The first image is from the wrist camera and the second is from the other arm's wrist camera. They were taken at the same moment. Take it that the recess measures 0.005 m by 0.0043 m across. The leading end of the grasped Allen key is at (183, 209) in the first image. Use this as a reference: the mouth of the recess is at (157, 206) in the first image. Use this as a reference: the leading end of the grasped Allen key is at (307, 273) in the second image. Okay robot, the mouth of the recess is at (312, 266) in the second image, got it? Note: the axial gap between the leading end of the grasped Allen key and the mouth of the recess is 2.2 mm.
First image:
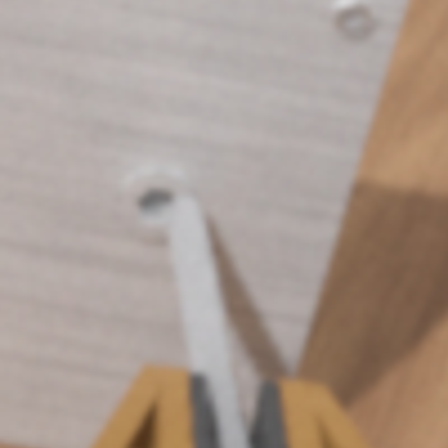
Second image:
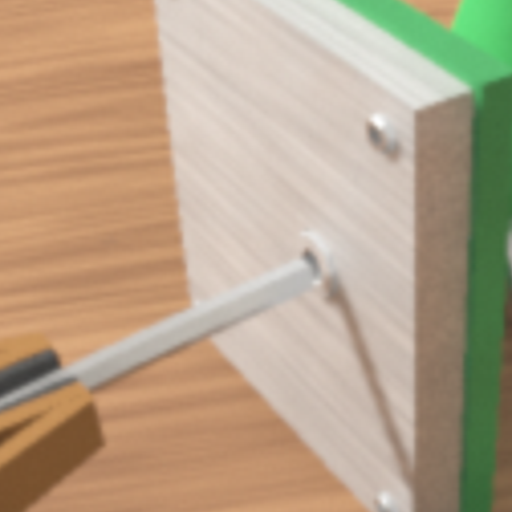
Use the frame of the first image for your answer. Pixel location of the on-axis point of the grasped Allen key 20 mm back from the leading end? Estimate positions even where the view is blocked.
(203, 314)
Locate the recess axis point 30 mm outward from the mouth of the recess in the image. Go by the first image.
(167, 368)
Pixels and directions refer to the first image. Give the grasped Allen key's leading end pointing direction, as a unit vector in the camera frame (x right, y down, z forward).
[-0.01, -0.38, 0.92]
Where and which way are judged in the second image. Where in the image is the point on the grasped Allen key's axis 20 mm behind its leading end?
(171, 336)
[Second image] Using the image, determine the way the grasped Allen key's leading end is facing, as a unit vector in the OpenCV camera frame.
[0.78, -0.46, 0.43]
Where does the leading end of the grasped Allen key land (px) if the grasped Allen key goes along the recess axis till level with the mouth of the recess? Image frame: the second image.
(322, 266)
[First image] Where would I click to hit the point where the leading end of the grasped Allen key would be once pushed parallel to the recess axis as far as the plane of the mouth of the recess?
(182, 199)
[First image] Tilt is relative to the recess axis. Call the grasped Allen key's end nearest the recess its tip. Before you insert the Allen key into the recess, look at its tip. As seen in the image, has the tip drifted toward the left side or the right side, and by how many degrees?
The left side, 3 degrees
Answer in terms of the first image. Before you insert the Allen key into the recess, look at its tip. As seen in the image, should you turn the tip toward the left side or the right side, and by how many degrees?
The right side, 3 degrees
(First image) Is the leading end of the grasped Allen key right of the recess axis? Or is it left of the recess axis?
Right
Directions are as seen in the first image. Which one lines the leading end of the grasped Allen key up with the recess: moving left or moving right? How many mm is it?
2.9 mm left
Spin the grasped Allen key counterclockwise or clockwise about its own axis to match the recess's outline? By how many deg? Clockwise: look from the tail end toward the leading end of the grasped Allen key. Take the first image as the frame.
Hard to tell from this view: probably between 15 deg clockwise and 17 deg counterclockwise. I'd look again from closer, or from another side.
